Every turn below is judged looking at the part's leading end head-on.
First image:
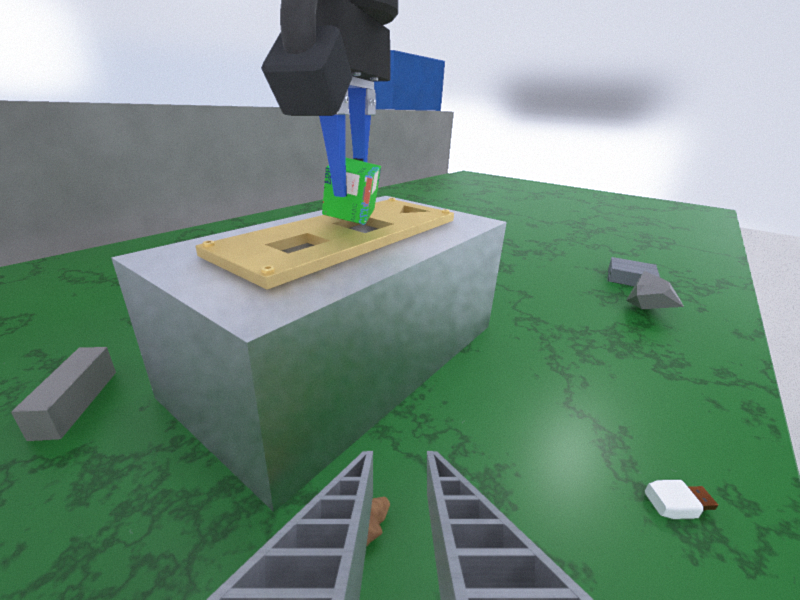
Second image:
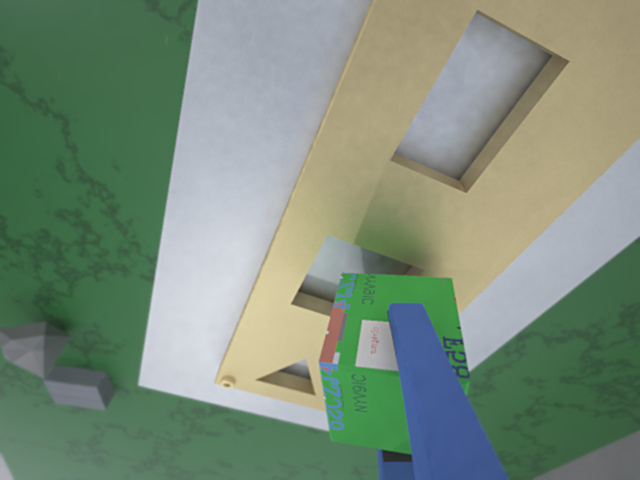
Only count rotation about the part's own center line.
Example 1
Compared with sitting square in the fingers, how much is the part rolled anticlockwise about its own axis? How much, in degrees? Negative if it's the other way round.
-7
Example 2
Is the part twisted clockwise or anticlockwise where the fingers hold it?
clockwise
